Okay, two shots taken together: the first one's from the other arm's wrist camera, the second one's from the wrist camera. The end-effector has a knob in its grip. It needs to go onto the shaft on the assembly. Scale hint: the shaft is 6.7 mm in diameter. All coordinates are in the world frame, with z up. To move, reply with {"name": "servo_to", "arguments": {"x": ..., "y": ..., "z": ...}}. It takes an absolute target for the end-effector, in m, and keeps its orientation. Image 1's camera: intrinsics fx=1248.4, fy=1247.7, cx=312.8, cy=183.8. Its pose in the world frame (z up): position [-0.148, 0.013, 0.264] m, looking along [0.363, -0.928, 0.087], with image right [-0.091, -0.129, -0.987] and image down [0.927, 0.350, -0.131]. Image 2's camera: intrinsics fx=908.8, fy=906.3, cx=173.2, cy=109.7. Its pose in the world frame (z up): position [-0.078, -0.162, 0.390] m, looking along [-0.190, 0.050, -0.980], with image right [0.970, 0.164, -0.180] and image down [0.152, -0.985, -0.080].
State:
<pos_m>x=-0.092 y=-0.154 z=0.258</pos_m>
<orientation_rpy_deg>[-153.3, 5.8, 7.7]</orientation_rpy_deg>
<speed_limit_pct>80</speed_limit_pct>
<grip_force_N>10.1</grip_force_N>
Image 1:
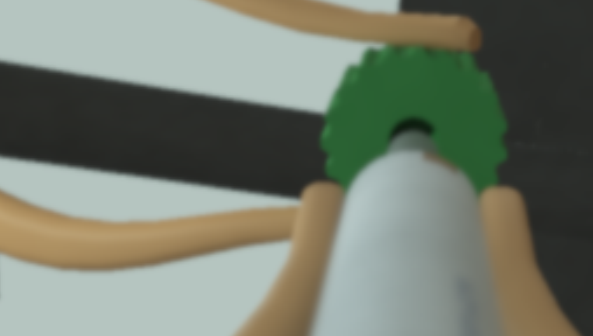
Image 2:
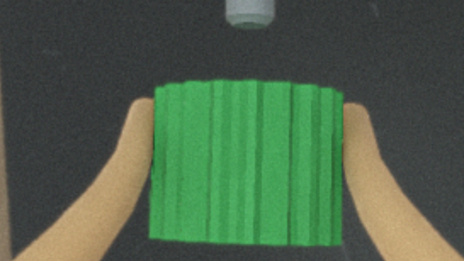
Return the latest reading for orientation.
[-153.3, 5.8, 7.7]
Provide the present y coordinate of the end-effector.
-0.154
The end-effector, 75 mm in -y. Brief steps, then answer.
Now at x=-0.092 y=-0.154 z=0.258
Move by x=0.000 y=-0.075 z=0.000
x: -0.092 + 0.000 = -0.092
y: -0.154 - 0.075 = -0.229
z: 0.258 + 0.000 = 0.258
Answer: {"name": "servo_to", "arguments": {"x": -0.092, "y": -0.229, "z": 0.258}}
